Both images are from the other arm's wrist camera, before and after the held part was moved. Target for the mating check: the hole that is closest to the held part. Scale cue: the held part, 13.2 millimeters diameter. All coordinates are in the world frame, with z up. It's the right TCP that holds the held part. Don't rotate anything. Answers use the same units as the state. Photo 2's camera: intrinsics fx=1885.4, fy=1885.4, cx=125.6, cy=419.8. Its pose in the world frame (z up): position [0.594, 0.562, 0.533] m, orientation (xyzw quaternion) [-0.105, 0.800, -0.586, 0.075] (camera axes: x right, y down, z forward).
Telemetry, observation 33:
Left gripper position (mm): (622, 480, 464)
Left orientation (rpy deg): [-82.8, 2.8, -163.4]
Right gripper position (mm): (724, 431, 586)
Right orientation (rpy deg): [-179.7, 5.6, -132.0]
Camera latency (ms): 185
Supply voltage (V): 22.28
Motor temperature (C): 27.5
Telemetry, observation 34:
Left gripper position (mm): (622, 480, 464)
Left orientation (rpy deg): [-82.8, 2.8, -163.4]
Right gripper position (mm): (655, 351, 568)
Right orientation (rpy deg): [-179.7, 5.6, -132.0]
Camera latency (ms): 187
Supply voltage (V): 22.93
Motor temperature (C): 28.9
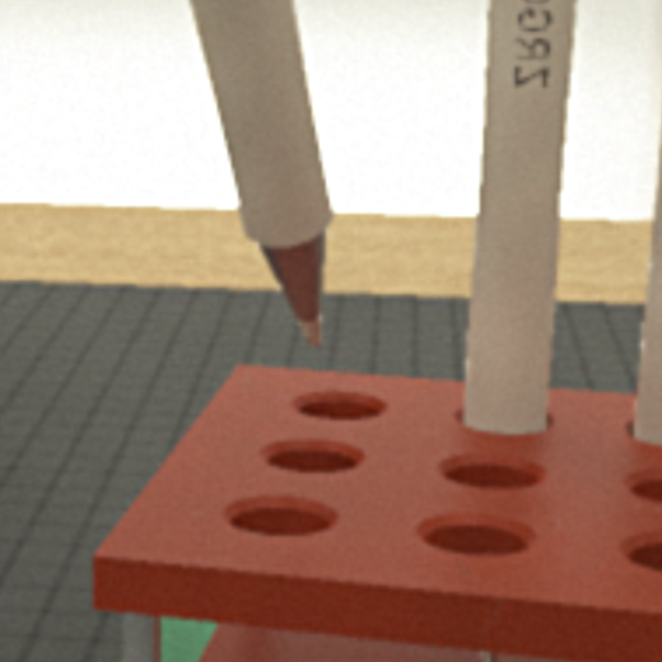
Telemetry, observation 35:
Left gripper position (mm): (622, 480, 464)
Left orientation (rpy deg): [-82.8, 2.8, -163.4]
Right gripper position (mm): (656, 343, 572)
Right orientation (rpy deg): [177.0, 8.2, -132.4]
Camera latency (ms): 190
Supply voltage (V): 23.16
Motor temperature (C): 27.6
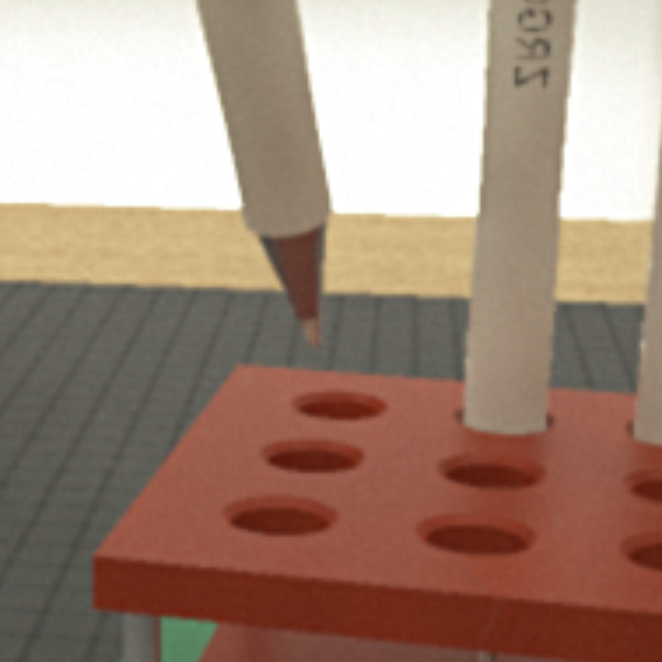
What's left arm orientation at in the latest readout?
[-82.8, 2.8, -163.4]
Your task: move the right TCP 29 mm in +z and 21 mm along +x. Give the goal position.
(677, 343, 601)
